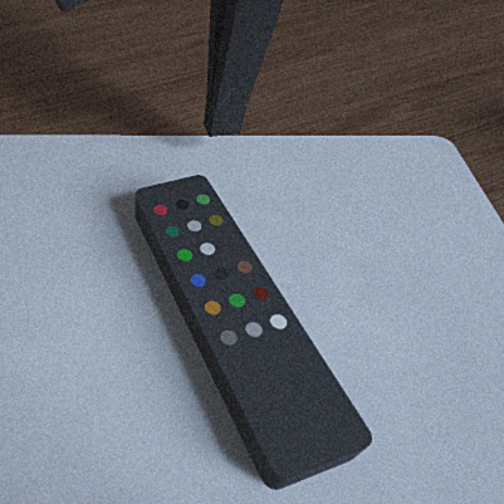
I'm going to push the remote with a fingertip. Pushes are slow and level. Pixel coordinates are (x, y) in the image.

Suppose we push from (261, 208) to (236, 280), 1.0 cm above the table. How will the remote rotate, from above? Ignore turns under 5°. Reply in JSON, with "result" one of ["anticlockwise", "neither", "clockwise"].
{"result": "anticlockwise"}
